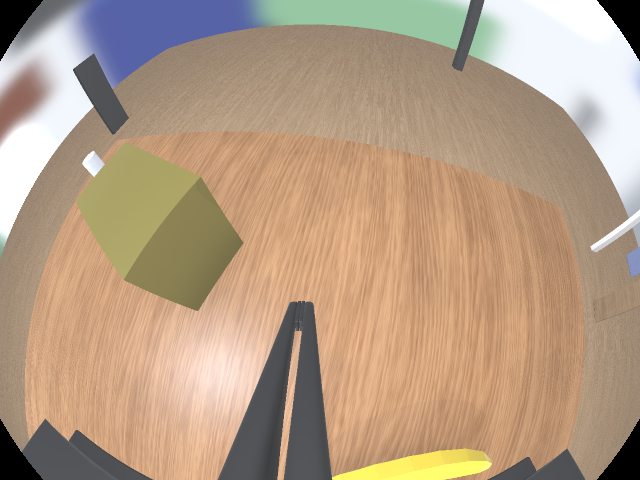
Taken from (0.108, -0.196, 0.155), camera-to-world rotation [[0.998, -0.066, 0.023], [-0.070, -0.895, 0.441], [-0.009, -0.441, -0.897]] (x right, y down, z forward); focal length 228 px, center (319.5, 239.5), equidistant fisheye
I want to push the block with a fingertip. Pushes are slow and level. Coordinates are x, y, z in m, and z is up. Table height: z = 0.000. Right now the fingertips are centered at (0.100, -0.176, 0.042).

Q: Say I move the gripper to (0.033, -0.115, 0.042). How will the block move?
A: It slides, and turns counterclockwise by about 10° (seen from above).

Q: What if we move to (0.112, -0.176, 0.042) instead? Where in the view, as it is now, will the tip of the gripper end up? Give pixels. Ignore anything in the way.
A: (326, 303)

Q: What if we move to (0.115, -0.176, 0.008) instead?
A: (329, 312)

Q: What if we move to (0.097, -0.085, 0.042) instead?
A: (293, 169)

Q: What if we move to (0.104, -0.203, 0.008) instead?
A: (316, 355)

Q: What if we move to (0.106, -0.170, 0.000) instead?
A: (316, 306)

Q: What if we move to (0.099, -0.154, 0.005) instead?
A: (303, 282)

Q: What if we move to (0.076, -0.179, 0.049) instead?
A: (251, 312)
